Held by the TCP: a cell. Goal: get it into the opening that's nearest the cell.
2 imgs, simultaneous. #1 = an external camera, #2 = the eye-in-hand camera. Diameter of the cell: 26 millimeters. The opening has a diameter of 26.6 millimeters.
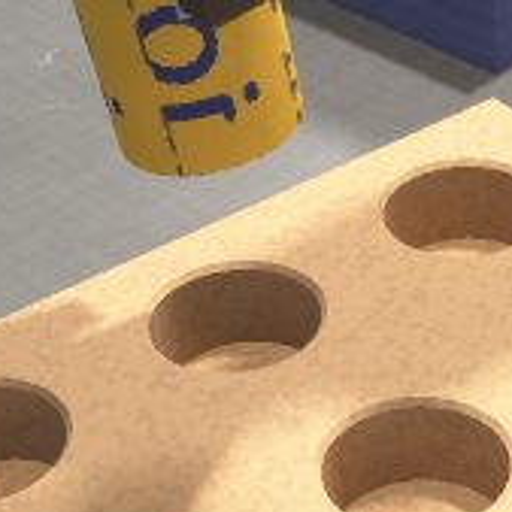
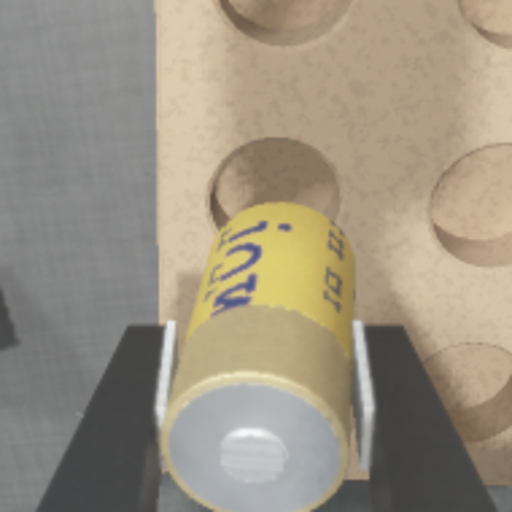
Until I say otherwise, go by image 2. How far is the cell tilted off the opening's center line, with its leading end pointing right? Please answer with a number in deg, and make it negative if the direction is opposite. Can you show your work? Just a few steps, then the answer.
Leading end at [281, 267]
50 mm back along its center line: [253, 452]
If it were straight, that would be at [288, 432]
The difference has a component of 36.5 px left
At about 7.46 px/mm, that's 36.5 / 7.46 = 4.9 mm
Its tail end leans asin(4.9 / 50) = 6° that way, so its leading end points right
=> 6

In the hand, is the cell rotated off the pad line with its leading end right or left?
Right

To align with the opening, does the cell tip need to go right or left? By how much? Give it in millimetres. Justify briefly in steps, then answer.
Leading end at [281, 267], opening at [275, 204]
Gap along the axis ≈ 31.0 mm
Pushed straight in, it lands at [278, 201]
Its miss has a component of 3.7 px right
Scale that way ≈ 4.93 px/mm
Offset = 3.7 / 4.93 = 0.8 mm
=> Left, 0.8 mm

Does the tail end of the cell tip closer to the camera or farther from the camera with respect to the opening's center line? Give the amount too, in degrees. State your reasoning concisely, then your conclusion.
Leading end at [281, 267]
50 mm back along its center line: [253, 452]
If it were straight, that would be at [288, 432]
The difference has a component of 20.9 px farther from the camera
At about 6.09 px/mm, that's 20.9 / 6.09 = 3.4 mm
Its tail end leans asin(3.4 / 50) = 4° that way, so its leading end points closer to the camera
=> Farther, 4°

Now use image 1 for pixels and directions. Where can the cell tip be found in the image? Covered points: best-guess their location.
[212, 127]

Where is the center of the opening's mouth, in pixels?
[234, 314]

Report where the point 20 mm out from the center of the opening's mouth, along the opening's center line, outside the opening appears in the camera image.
[216, 198]

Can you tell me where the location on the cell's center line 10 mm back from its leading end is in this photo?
[193, 59]

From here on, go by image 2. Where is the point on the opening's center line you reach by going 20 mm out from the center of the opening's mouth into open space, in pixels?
[276, 245]

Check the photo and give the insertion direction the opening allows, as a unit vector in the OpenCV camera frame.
[0.05, -0.48, 0.88]

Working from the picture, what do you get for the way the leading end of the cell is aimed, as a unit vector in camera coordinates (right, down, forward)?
[0.15, -0.54, 0.83]

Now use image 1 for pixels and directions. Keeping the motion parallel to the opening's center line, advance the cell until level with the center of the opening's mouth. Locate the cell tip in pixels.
[241, 314]
